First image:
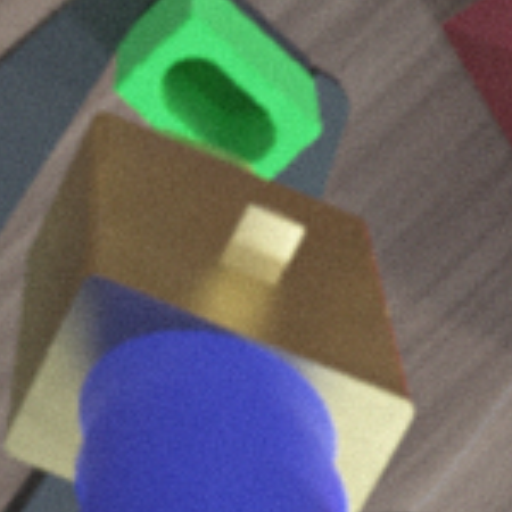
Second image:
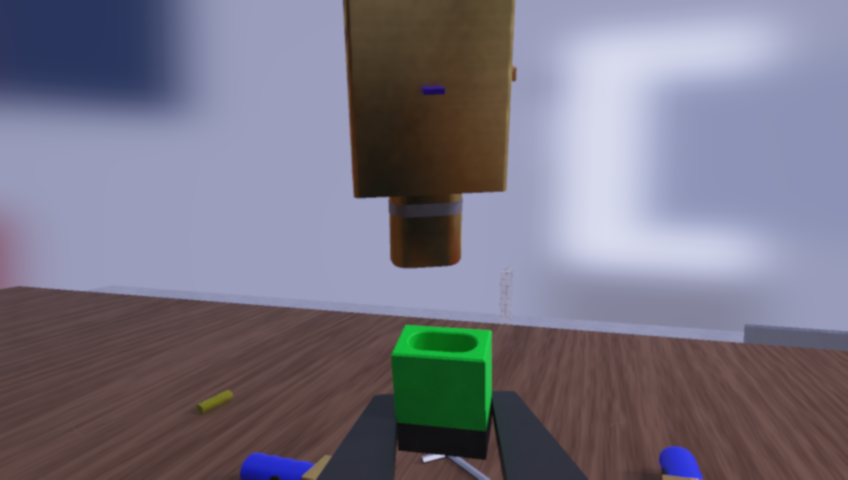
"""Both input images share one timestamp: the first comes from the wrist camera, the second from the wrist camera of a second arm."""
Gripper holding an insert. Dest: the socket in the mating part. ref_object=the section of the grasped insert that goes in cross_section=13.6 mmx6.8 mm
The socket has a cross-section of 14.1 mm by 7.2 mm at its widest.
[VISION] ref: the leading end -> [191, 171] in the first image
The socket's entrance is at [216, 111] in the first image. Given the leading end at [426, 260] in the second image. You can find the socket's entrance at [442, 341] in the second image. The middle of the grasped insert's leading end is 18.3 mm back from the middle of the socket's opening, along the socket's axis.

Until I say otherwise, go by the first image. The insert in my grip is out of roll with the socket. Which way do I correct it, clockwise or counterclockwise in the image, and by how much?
Clockwise, by 19°.
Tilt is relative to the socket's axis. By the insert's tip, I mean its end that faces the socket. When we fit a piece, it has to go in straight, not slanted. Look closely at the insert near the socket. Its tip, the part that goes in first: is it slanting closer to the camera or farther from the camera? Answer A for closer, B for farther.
A
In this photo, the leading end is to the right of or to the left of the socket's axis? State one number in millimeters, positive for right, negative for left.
-2.6
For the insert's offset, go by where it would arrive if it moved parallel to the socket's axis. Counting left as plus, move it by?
-2.6 mm
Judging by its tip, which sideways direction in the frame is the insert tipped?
Left
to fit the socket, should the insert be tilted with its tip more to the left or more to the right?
right
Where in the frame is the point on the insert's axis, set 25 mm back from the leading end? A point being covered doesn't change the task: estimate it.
[198, 290]
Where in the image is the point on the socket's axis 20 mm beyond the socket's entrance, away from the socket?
[218, 184]
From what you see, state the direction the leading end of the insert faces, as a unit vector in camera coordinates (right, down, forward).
[0.04, -0.34, 0.94]
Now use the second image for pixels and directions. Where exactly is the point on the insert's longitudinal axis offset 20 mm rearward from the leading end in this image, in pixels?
[425, 157]
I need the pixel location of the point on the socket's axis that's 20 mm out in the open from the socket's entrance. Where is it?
[438, 250]
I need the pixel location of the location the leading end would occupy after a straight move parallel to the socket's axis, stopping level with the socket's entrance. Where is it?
[430, 343]
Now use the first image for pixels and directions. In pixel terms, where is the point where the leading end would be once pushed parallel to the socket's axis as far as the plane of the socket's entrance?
[192, 105]
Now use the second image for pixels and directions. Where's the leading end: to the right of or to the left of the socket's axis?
left
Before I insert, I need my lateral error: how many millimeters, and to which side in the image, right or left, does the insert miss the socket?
2.5 mm, left
